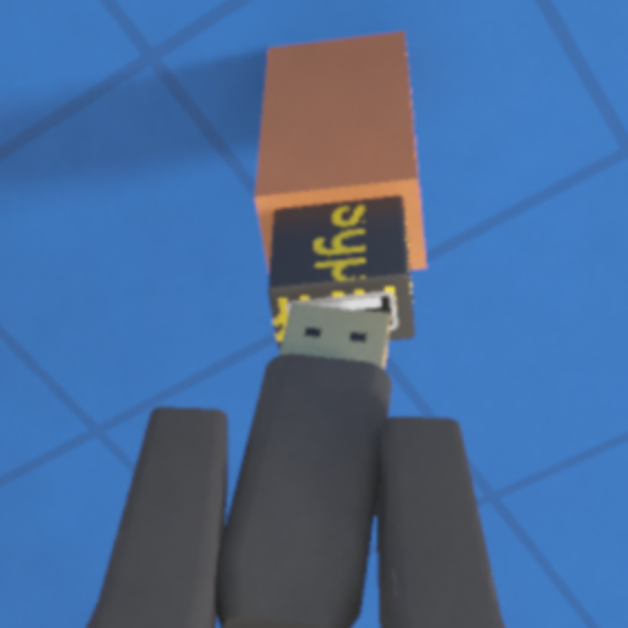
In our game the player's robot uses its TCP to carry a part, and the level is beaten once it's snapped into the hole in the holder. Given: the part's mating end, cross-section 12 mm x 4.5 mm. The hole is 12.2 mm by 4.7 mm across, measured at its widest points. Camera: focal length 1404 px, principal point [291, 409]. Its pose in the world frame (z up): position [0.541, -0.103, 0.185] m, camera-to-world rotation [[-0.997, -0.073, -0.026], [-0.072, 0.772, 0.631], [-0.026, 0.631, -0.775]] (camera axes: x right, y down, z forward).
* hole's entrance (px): [342, 315]
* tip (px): [340, 321]
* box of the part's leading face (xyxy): [290, 301, 391, 342]
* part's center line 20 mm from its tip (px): [319, 428]
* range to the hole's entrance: 17.3 cm
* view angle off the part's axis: 36°
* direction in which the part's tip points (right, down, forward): [0.14, -0.63, 0.77]
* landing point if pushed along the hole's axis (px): [340, 305]
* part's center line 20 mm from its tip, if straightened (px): [340, 428]

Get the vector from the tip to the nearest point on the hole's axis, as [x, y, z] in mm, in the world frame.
[-0.4, 1.5, 0.0]

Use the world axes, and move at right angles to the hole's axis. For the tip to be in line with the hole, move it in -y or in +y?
+y

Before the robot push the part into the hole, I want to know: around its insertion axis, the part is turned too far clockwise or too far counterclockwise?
Too far clockwise

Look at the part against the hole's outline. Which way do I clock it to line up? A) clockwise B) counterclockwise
B

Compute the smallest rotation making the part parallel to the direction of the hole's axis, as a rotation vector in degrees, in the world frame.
[1, -6, 0]

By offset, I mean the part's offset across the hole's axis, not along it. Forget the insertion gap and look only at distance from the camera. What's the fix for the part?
Move it away from the camera.

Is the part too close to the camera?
Yes.

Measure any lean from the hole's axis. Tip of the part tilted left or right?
Right

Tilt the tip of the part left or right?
Left

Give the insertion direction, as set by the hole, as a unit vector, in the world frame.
[0.00, 0.00, -1.00]
